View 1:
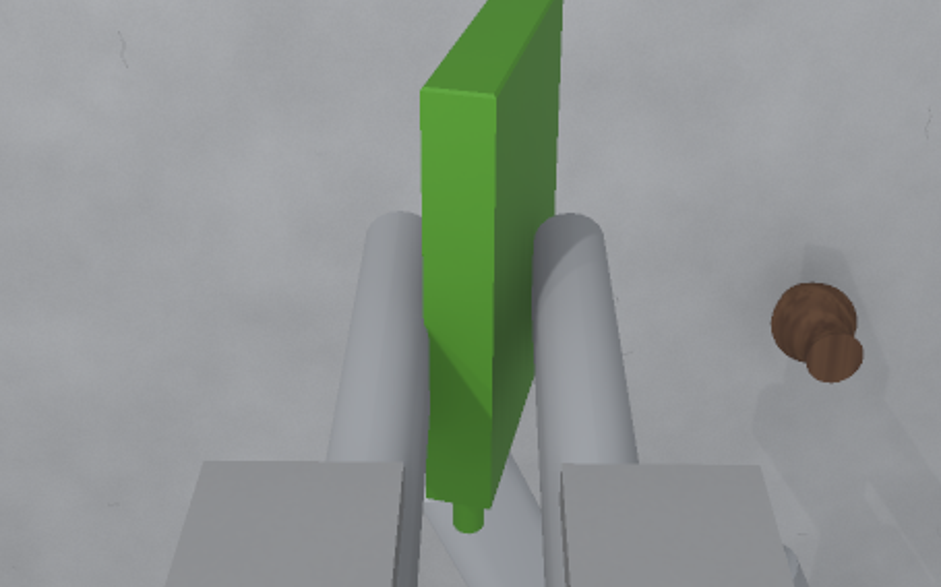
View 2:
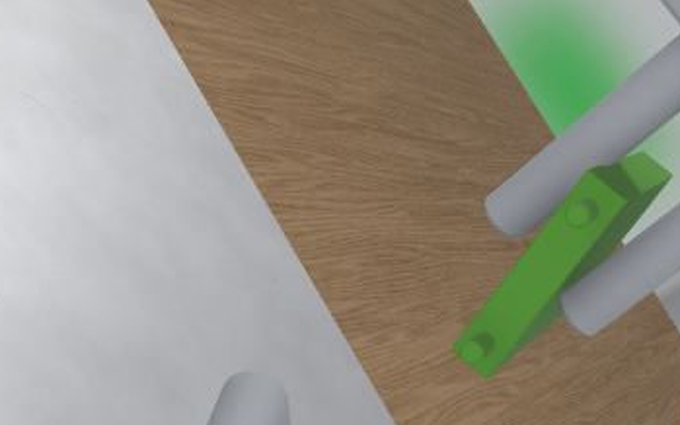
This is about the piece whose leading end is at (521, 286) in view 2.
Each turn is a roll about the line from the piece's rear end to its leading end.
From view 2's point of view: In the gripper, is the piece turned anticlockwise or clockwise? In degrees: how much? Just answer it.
13 deg anticlockwise

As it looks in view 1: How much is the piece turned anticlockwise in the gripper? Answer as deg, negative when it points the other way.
-13

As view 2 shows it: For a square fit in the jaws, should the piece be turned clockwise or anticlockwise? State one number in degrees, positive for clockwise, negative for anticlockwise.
13

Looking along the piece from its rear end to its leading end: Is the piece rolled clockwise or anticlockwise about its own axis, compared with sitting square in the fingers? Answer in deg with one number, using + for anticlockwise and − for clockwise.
-13
